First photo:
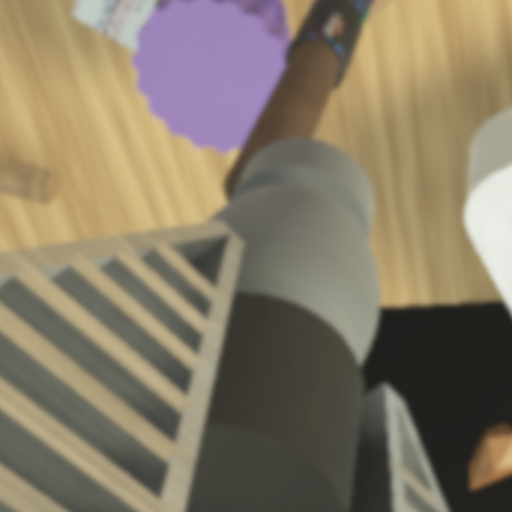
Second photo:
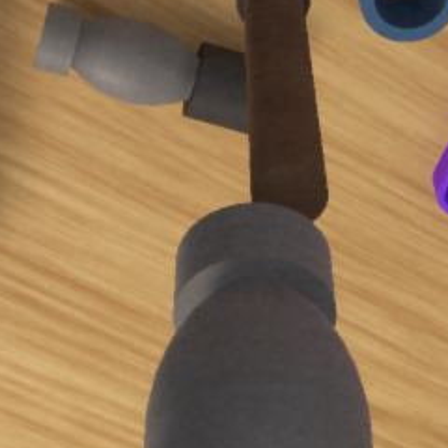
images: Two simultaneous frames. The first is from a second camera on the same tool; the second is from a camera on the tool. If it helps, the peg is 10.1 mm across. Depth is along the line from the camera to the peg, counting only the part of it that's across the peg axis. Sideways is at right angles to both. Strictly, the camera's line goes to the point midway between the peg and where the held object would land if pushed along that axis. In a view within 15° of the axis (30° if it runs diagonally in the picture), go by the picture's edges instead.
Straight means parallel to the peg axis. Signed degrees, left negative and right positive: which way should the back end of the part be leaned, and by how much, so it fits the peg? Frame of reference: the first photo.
-2°

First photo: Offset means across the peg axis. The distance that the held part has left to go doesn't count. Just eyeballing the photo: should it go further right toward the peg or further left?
It should go further left.

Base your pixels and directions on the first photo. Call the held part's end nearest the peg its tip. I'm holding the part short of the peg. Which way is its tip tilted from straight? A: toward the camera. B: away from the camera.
B

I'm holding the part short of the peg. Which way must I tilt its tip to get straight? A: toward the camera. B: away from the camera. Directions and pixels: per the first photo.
A

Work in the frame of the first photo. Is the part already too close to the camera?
Yes

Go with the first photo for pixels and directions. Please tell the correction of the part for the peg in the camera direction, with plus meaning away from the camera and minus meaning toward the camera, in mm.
+4.7 mm
